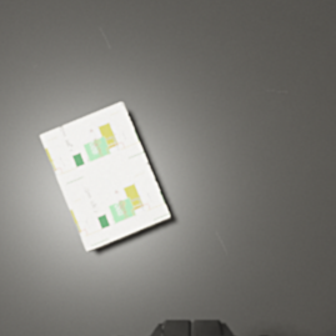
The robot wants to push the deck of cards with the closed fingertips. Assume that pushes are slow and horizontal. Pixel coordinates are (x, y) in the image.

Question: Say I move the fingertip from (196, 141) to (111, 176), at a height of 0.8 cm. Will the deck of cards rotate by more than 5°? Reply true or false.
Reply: false
